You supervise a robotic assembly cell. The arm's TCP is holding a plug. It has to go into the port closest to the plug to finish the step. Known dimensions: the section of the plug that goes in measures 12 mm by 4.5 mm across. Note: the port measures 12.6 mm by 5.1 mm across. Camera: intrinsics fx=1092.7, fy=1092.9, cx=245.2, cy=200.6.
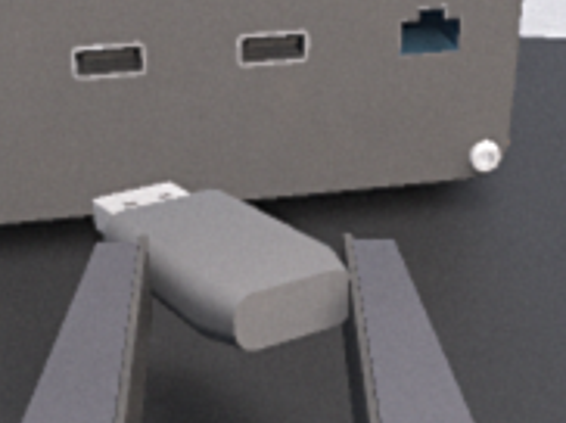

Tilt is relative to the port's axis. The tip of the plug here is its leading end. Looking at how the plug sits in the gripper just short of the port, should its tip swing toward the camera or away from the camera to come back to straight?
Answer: Its tip should swing 9° toward the camera.
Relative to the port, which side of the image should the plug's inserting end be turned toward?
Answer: Right
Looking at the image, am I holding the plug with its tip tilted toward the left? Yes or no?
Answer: Yes
